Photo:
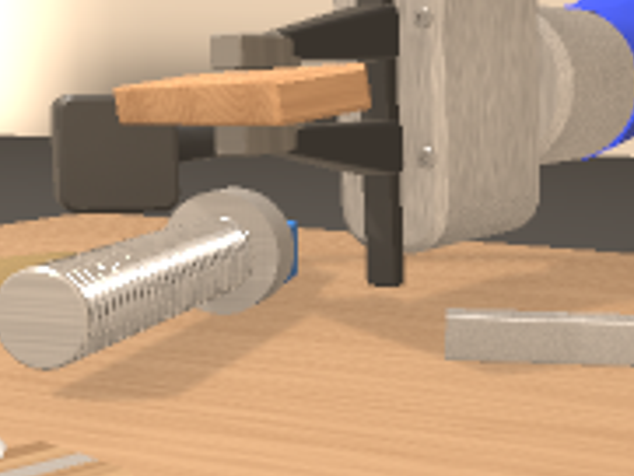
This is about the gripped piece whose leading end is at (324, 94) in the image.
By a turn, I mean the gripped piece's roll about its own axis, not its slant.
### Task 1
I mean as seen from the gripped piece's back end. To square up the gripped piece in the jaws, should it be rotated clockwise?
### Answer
No
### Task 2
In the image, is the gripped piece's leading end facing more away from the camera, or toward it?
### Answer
Toward
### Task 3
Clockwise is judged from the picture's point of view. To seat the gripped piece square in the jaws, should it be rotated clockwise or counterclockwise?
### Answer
Clockwise
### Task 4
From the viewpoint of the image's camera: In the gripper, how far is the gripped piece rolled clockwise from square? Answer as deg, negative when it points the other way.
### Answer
-7
